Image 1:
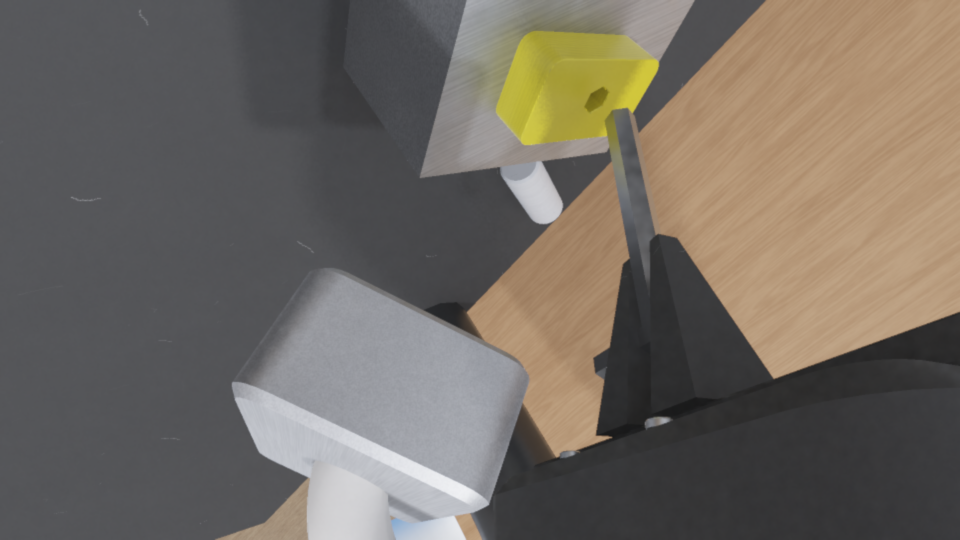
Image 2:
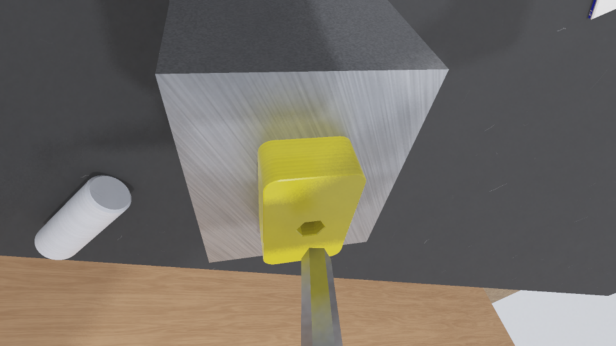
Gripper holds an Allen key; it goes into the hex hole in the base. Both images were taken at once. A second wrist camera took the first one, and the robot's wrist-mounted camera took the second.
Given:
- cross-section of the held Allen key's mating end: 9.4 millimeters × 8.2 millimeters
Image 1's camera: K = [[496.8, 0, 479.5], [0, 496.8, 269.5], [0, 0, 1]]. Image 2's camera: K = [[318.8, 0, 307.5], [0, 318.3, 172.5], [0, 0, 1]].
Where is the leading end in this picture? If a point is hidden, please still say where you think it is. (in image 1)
[619, 117]
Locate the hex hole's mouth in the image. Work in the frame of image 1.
[596, 100]
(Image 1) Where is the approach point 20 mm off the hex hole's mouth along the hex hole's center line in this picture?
[636, 137]
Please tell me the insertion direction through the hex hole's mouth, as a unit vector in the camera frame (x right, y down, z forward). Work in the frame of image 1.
[-0.50, -0.73, 0.46]
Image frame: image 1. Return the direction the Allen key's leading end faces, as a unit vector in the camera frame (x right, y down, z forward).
[-0.01, -0.87, 0.50]
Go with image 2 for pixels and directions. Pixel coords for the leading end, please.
[316, 257]
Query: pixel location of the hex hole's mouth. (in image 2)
[311, 228]
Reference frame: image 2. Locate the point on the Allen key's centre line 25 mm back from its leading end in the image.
[320, 319]
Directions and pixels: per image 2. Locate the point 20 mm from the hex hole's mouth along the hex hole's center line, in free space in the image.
[324, 287]
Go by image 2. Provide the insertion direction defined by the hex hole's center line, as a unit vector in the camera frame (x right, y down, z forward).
[-0.20, -0.75, 0.64]
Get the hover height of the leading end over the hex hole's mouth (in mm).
9.4 mm
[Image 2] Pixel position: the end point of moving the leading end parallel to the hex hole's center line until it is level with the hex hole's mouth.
[310, 232]
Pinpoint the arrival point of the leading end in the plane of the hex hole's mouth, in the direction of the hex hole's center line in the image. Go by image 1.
[601, 100]
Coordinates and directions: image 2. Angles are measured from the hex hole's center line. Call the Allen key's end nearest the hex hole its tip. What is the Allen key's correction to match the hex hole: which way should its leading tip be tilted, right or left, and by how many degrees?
Left, 6 degrees
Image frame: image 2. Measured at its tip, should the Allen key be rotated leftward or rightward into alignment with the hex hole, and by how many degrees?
Leftward, 6°
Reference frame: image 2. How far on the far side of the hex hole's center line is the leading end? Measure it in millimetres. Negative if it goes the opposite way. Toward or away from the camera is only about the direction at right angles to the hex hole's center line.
+2.0
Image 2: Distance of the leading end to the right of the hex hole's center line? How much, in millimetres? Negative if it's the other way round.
-0.5
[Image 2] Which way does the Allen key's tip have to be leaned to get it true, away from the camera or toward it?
Toward
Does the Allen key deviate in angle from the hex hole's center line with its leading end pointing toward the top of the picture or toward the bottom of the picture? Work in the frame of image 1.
up
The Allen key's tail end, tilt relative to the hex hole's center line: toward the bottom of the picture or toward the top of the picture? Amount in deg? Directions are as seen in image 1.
down, 23°
